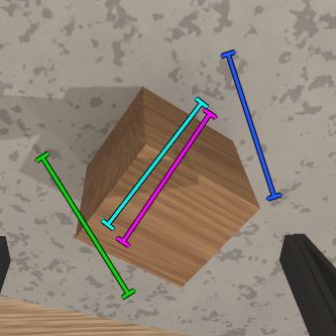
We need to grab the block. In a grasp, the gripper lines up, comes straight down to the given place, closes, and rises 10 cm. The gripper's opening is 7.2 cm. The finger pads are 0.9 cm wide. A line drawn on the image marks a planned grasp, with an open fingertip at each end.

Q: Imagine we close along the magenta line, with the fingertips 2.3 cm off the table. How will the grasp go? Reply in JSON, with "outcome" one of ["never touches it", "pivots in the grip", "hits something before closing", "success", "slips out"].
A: {"outcome": "success"}
